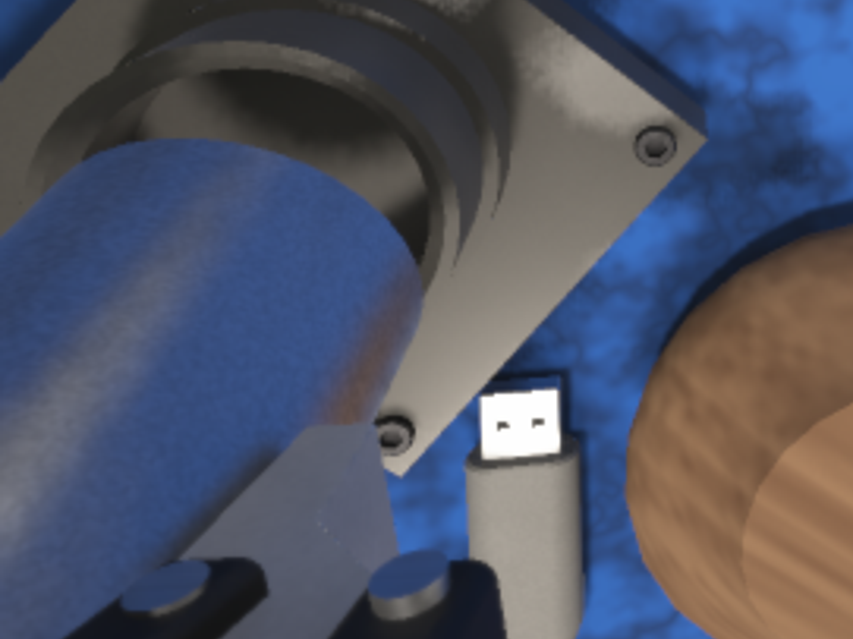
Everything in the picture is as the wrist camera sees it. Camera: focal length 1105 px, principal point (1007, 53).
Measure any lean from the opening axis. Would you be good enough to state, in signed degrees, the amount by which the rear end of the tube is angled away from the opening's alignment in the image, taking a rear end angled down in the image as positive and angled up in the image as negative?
+17°
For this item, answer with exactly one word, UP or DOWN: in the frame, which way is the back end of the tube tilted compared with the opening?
DOWN
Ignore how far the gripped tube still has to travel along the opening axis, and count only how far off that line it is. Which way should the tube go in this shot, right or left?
It should go left.
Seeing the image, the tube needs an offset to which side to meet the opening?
The left
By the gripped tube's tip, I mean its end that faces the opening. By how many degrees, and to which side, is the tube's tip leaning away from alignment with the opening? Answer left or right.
10 degrees, right
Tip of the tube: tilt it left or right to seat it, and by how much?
Left by 10°
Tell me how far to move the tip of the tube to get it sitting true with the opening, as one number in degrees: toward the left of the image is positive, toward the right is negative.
10°
